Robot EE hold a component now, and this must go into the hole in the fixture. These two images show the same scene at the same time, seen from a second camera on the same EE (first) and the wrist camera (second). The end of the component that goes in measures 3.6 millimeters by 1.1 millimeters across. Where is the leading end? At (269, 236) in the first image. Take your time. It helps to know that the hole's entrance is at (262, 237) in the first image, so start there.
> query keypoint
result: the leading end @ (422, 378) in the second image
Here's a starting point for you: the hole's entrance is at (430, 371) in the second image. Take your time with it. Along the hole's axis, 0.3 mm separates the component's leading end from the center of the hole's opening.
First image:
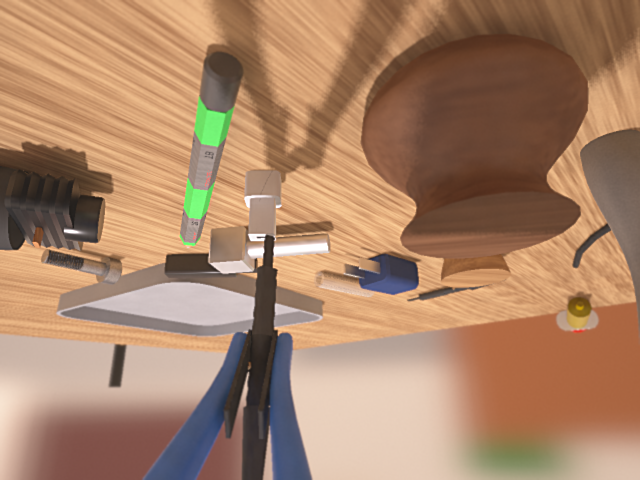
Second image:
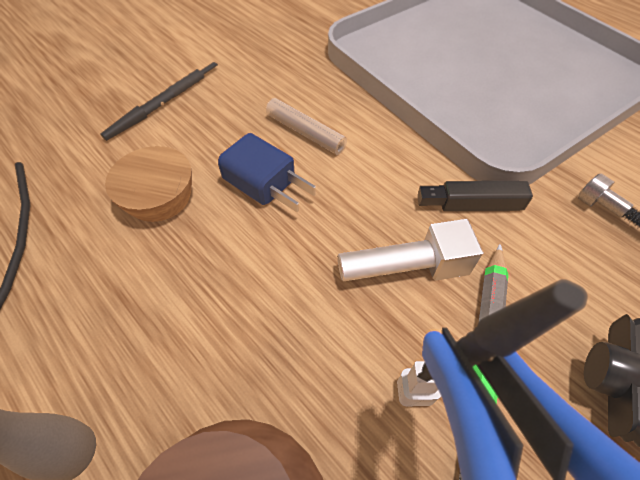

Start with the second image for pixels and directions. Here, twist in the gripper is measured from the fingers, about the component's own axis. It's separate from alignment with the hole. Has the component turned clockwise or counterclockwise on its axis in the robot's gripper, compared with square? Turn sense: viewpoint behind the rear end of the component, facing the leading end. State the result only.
clockwise
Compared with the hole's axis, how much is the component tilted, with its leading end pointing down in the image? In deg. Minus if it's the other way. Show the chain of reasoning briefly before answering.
Leading end at (422, 378)
50 mm back along its center line: (479, 345)
If it were straight, that would be at (466, 317)
The difference has a component of 28.3 px down in the image
At about 4.34 px/mm, that's 28.3 / 4.34 = 6.5 mm
Its rear end leans asin(6.5 / 50) = 7° that way, so its leading end points up in the image
Answer: -7
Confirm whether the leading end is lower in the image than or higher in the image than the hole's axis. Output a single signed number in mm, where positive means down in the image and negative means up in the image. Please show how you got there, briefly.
Leading end at (422, 378), hole at (430, 371)
Gap along the axis ≈ 0.3 mm
Pushed straight in, it lands at (422, 378)
Its miss has a component of 6.5 px down in the image
Scale that way ≈ 3.1 px/mm
Offset = 6.5 / 3.1 = 2.1 mm
Answer: 2.1
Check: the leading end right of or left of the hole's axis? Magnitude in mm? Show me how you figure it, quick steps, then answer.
Leading end at (422, 378), hole at (430, 371)
Gap along the axis ≈ 0.3 mm
Pushed straight in, it lands at (422, 378)
Its miss has a component of 8.9 px left
Scale that way ≈ 3.04 px/mm
Offset = 8.9 / 3.04 = 2.9 mm
Answer: left, 2.9 mm
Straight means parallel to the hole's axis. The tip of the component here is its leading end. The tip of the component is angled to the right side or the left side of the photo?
It is angled to the left side.
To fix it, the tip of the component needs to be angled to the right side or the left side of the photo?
It needs to be angled to the right side.
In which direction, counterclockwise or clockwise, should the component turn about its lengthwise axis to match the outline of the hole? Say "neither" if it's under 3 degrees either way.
counterclockwise
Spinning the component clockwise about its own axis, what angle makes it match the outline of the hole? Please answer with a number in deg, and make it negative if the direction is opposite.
-28
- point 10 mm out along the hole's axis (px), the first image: (261, 263)
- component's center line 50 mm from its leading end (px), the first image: (259, 377)
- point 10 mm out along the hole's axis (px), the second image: (437, 362)
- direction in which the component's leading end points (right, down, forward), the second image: [-0.04, 0.44, 0.90]
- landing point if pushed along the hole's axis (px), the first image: (269, 235)
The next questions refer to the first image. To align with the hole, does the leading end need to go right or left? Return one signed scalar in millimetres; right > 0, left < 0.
-2.7
